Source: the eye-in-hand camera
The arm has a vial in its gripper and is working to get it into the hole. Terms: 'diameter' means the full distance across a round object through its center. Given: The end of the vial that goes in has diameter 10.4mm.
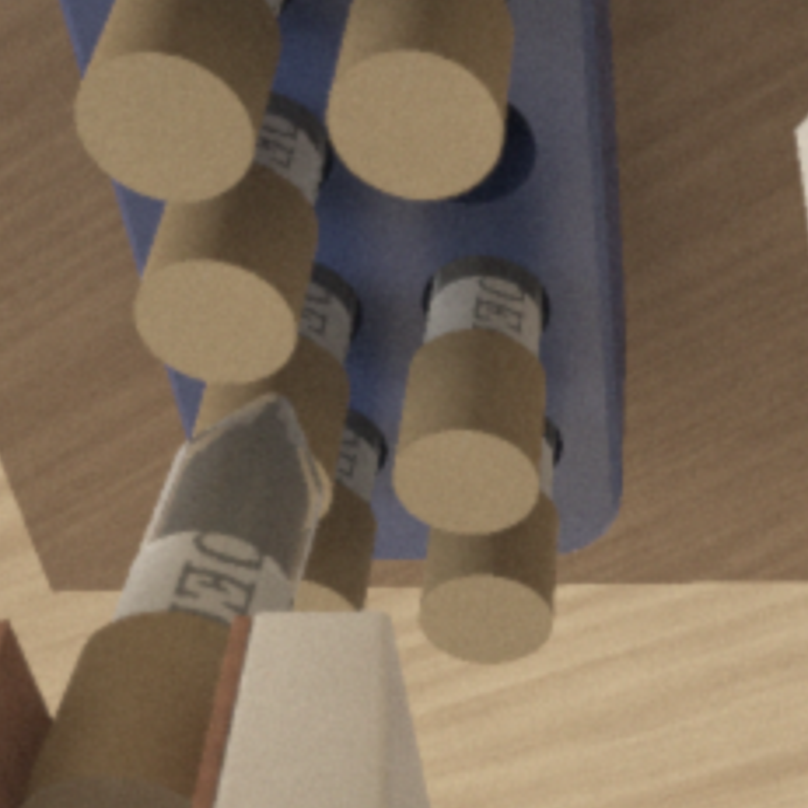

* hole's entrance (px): (467, 147)
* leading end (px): (274, 407)
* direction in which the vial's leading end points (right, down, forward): [0.00, -0.64, 0.77]
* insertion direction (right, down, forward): [-0.02, -0.72, 0.69]
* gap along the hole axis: 35.7 mm
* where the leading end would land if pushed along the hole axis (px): (336, 134)

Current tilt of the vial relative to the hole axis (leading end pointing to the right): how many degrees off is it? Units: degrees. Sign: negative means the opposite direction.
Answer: 3

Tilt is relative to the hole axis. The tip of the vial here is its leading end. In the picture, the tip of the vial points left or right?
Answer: right

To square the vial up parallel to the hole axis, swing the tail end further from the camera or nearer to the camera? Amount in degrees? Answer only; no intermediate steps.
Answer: further, 6°

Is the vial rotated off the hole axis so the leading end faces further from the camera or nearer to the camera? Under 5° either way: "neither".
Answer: further

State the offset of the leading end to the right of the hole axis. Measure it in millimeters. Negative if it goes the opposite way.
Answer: -11.2

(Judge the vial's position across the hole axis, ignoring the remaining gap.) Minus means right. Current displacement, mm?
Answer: 11.2 mm
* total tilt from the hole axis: 7°
